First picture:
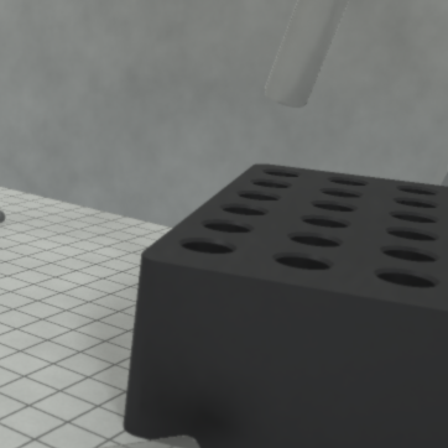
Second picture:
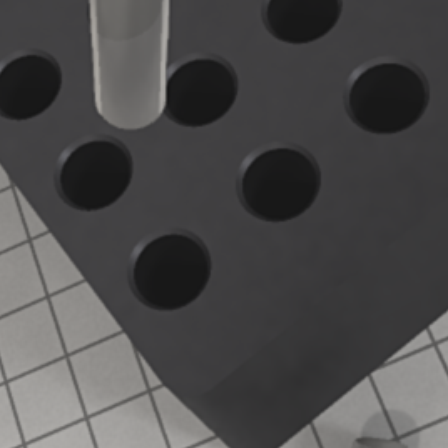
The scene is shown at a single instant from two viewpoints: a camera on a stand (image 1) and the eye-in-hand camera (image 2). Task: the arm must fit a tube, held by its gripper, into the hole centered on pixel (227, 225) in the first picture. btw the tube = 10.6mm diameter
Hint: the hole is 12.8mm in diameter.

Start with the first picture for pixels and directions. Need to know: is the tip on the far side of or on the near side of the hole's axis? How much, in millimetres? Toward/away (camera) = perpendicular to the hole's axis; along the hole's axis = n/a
near side, 16 mm
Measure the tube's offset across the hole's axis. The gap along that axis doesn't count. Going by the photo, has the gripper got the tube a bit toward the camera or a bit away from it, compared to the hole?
A bit toward the camera, 16 mm.
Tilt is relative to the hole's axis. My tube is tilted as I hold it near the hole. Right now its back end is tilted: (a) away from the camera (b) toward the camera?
b
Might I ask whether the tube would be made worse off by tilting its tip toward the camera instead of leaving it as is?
No
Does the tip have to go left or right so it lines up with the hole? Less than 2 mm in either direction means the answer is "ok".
left
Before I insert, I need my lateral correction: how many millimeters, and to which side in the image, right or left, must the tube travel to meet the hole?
9 mm, left
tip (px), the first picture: (284, 99)
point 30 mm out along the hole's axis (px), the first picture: (244, 112)
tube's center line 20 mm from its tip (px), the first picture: (318, 12)
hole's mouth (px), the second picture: (93, 172)
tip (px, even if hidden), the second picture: (130, 100)
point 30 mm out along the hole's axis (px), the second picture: (34, 101)
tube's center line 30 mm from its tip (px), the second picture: (129, 2)
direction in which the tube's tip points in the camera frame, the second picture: [0.01, 0.47, 0.88]
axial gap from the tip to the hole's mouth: 35 mm
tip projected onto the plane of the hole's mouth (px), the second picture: (190, 186)
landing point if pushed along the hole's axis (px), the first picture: (260, 244)
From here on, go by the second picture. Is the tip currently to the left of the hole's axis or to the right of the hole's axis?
right
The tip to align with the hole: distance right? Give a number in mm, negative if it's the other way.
-17
